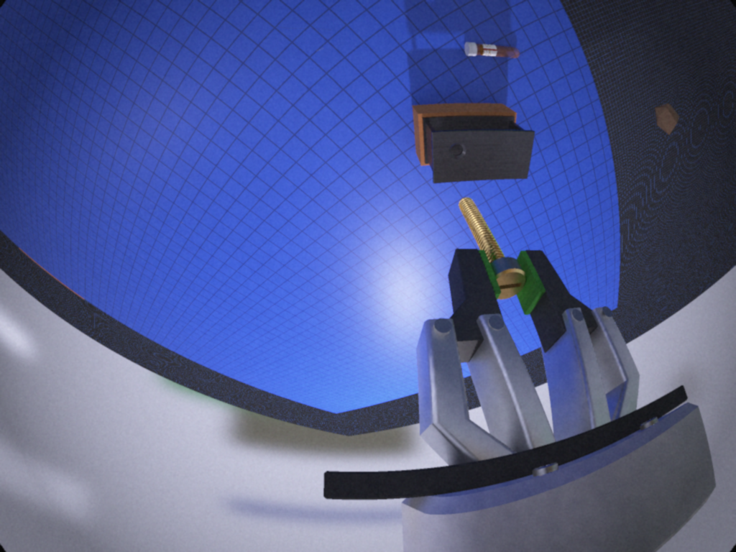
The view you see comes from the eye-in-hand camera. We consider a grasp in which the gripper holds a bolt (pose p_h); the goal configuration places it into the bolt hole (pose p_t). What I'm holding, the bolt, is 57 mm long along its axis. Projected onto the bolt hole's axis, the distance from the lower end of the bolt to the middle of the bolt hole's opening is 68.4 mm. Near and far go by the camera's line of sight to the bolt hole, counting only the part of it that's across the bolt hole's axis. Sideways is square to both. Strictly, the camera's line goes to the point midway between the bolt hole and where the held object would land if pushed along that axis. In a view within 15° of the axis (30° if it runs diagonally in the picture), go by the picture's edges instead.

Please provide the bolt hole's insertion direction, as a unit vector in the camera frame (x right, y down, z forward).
[-0.02, -0.74, 0.67]
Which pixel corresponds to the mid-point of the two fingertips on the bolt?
[497, 263]
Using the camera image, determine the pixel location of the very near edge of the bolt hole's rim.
[454, 145]
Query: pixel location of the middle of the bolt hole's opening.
[457, 150]
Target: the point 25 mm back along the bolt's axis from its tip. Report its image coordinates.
[481, 232]
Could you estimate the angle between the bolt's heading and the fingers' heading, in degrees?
4
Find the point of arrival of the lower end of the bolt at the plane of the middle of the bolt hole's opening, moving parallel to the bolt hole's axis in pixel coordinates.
[436, 149]
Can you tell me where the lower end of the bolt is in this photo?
[465, 203]
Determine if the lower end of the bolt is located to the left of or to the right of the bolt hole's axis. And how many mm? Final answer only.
12 mm left
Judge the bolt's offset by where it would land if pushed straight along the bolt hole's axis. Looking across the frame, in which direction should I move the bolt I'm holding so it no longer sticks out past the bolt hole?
To the right.
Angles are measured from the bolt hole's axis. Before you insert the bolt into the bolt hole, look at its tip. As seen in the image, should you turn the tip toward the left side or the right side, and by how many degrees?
The right side, 2 degrees
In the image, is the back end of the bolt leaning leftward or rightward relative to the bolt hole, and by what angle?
Rightward, 2°
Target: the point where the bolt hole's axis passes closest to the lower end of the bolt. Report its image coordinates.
[492, 204]
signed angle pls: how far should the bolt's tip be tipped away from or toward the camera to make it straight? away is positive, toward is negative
-4°
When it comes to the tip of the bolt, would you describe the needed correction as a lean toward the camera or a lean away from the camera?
Toward
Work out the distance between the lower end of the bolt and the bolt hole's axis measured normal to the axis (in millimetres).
15
